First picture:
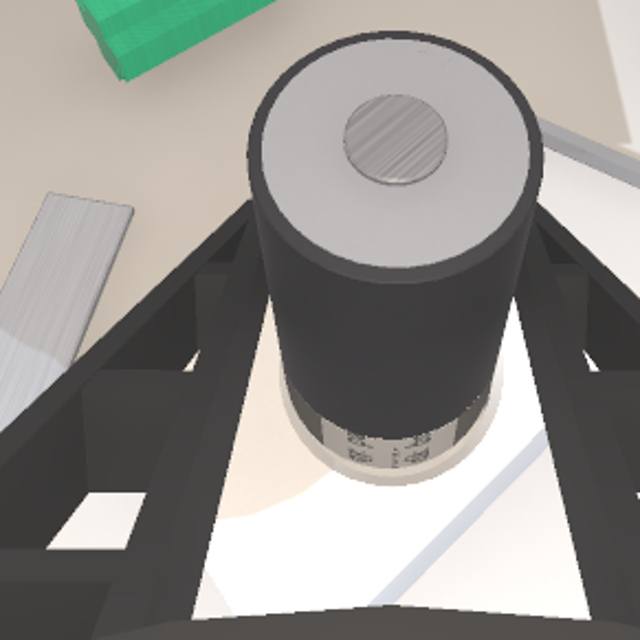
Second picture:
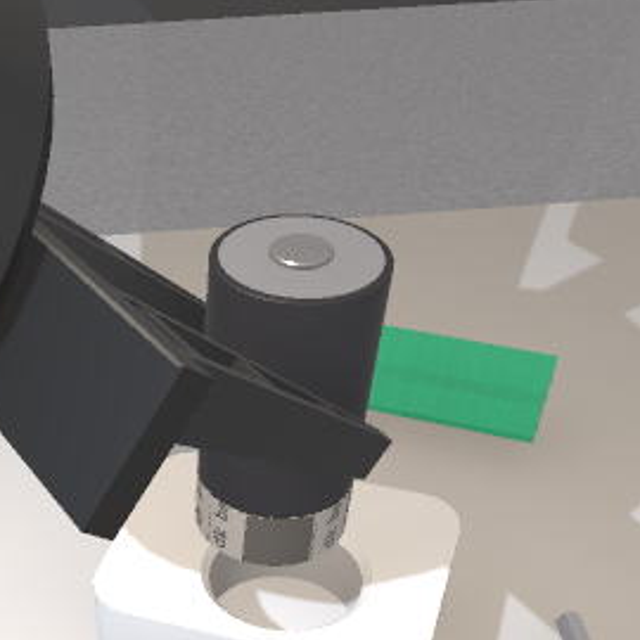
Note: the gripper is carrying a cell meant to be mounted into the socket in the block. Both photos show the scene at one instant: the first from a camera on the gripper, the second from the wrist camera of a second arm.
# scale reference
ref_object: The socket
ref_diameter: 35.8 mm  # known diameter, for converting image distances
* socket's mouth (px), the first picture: (391, 363)
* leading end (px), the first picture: (388, 356)
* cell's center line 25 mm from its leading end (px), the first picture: (391, 286)
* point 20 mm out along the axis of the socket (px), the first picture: (391, 318)
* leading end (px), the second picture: (269, 516)
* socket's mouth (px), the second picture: (285, 570)
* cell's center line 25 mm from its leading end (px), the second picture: (280, 422)
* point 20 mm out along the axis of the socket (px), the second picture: (292, 503)
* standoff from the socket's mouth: 18.6 mm
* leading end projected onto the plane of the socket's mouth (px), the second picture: (264, 578)
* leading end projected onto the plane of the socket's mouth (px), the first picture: (389, 396)
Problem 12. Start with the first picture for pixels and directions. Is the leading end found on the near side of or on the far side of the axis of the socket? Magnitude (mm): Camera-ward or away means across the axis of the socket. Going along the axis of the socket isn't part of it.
near side, 5.6 mm
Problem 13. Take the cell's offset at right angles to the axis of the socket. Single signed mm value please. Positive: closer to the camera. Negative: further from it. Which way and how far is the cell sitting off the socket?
5.6
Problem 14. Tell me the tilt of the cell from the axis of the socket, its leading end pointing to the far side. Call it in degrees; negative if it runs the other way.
-1
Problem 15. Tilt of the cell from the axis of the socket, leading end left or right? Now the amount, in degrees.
left, 1°
